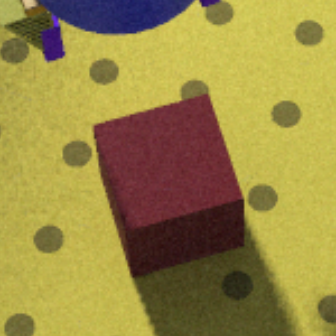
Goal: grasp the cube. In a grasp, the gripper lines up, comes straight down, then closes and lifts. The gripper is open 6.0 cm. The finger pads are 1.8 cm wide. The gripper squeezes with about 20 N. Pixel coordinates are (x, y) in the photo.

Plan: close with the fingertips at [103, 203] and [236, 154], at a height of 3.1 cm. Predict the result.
It's held firmly, and lifts cleanly.
